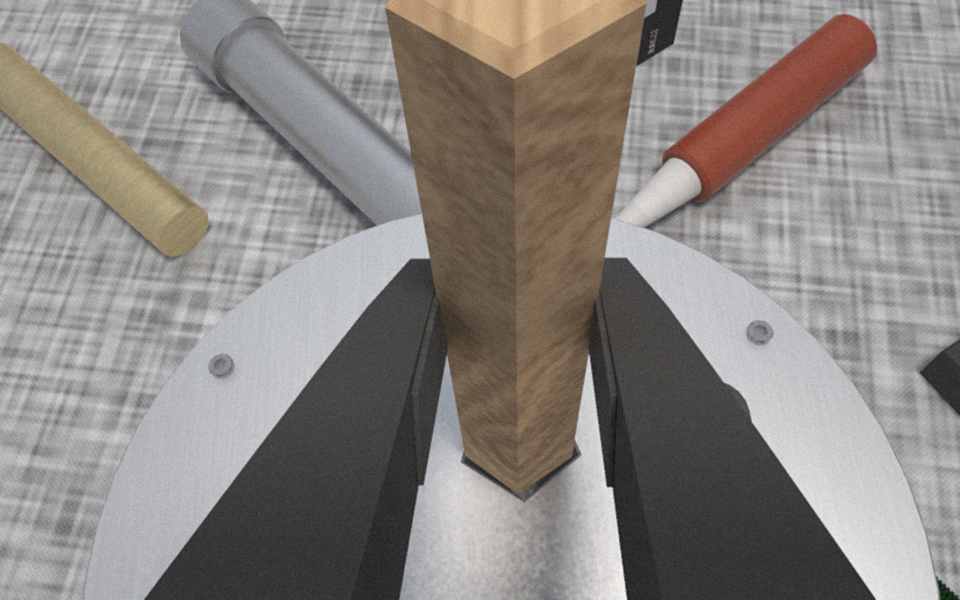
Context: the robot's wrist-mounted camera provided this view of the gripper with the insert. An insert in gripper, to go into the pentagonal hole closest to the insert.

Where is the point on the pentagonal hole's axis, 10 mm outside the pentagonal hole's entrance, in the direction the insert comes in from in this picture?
(519,420)
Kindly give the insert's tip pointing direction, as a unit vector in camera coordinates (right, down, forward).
[0.05, 0.46, 0.88]
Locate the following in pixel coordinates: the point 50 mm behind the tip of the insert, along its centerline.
(517,310)
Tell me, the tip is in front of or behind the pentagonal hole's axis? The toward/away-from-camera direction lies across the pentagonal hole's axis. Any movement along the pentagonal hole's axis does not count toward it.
In front
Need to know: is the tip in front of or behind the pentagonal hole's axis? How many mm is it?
In front, 1.0 mm
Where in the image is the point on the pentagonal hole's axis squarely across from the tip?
(519,436)
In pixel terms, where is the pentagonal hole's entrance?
(519,439)
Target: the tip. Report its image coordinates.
(518,441)
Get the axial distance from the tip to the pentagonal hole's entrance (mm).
2.0 mm
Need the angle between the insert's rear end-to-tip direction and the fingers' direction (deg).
52°
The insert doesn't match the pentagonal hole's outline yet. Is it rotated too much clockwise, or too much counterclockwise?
It's rotated too much clockwise.
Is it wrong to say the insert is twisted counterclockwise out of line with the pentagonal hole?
Yes
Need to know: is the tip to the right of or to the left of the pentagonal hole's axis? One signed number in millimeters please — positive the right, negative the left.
-0.2
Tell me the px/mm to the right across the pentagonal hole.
5.7
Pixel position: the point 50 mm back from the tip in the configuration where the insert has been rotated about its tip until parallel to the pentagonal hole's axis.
(517,310)
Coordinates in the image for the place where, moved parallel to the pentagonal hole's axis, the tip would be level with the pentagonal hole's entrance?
(518,445)
